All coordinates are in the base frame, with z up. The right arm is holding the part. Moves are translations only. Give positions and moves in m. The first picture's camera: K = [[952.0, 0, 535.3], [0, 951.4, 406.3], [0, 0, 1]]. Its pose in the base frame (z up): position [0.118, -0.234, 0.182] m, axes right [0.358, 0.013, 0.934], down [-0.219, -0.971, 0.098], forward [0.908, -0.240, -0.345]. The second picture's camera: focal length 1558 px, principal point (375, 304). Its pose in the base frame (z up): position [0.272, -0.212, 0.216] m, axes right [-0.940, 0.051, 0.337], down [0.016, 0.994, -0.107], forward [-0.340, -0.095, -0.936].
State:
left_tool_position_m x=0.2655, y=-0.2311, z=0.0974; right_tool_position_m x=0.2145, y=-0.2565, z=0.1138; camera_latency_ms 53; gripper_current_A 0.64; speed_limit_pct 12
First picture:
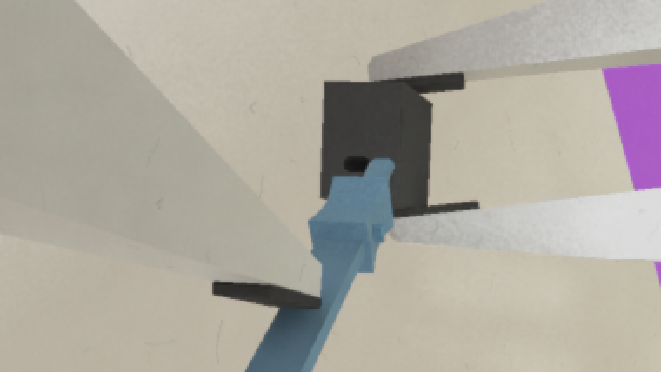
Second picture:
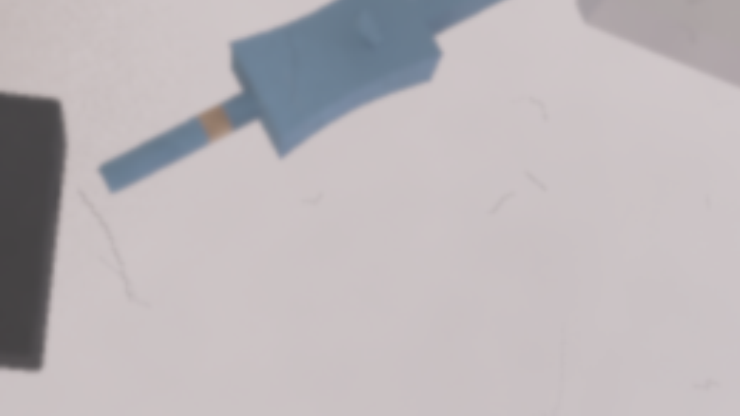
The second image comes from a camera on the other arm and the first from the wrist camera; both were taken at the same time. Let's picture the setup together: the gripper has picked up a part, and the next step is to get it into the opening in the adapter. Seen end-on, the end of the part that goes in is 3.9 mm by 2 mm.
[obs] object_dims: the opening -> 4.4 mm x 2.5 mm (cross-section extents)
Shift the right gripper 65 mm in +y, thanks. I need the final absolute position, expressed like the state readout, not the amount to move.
x=0.2145, y=-0.1915, z=0.1138
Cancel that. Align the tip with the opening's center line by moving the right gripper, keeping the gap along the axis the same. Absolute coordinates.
x=0.2135, y=-0.2561, z=0.1082
